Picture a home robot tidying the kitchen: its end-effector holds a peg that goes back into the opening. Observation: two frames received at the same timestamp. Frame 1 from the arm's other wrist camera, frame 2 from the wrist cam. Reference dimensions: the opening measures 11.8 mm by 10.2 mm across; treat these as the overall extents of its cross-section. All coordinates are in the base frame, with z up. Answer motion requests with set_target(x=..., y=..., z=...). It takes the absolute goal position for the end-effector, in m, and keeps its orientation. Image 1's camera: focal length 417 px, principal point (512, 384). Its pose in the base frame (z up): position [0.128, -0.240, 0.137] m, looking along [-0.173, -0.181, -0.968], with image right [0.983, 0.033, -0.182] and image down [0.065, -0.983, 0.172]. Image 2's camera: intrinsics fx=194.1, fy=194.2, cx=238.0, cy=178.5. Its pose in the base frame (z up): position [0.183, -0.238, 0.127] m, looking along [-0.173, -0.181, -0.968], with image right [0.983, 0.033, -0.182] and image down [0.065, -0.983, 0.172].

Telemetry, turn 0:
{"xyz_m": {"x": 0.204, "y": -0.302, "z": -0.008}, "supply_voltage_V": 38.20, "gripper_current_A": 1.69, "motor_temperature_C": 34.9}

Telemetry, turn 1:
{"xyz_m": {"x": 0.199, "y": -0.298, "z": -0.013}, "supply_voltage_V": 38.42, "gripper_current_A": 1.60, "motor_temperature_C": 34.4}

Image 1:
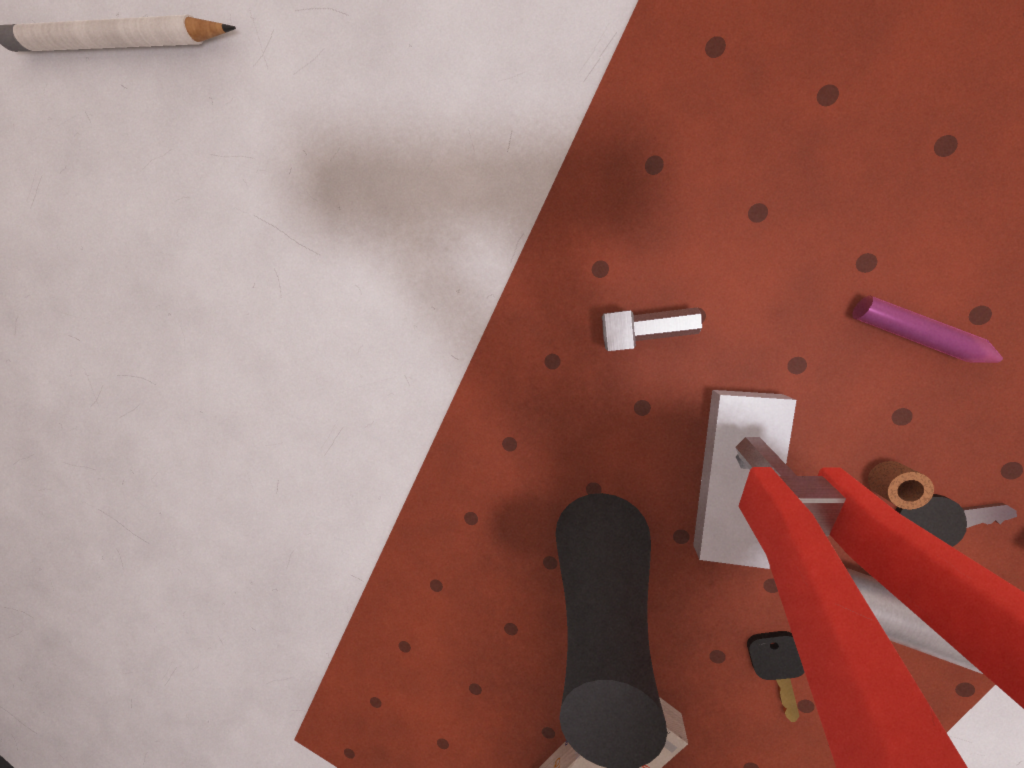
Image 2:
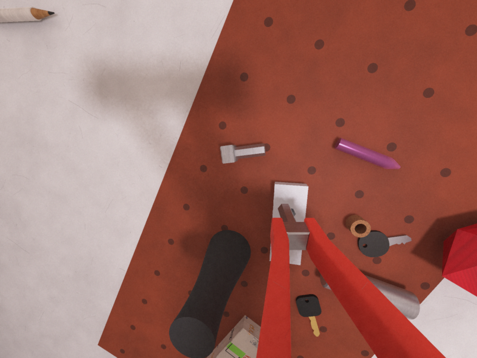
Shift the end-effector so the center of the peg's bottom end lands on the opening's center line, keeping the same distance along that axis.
set_target(x=0.205, y=-0.307, z=-0.013)

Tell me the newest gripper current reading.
1.60 A

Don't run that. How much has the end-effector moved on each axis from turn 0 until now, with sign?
{"x": -0.005, "y": 0.004, "z": -0.005}
